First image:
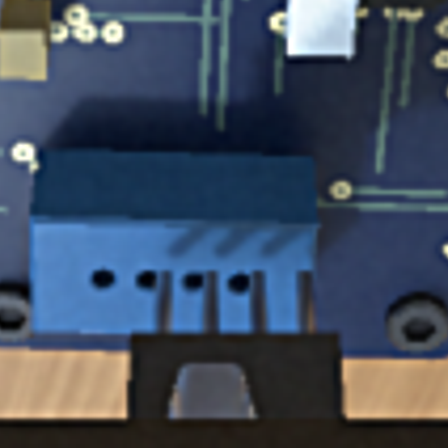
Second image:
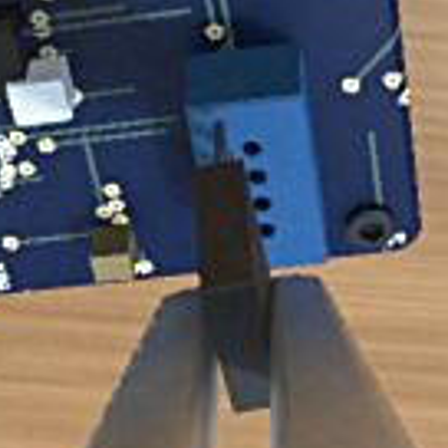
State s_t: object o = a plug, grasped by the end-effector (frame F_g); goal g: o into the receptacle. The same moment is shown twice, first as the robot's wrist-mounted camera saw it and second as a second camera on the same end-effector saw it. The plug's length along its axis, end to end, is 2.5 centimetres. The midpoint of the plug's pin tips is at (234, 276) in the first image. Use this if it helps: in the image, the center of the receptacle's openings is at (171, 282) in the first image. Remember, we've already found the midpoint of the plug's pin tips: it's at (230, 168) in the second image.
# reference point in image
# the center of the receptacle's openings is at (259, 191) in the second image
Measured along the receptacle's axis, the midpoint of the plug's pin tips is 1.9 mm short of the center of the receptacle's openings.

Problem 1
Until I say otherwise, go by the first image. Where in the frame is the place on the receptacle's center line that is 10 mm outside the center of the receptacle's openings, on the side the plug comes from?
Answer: (169, 367)
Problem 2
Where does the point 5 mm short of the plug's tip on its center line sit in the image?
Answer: (234, 321)
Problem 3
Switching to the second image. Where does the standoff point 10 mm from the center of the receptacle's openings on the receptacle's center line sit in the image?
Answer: (259, 258)
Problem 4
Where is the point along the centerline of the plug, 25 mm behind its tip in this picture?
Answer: (243, 350)
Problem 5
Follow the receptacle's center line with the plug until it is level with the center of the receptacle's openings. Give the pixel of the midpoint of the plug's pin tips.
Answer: (230, 156)
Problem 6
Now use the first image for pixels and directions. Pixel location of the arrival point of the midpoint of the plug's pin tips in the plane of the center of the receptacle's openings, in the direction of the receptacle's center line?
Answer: (234, 261)
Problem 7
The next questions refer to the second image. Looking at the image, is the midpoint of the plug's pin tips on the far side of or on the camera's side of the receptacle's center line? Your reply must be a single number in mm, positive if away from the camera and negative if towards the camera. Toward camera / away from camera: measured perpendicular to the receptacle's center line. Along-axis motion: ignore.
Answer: -4.3
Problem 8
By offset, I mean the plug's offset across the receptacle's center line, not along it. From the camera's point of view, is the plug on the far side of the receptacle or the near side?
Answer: The near side
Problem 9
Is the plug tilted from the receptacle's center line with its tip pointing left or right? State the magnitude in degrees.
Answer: Left, 3°
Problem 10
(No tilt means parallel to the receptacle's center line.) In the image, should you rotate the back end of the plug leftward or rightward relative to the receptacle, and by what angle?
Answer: Leftward, 3°
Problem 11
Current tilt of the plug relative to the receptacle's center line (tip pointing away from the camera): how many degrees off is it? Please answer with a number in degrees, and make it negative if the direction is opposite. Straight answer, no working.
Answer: 0
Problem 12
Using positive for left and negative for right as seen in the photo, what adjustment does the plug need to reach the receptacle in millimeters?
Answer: -2.8 mm
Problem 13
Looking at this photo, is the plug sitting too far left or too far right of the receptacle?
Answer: It's sitting too far left.
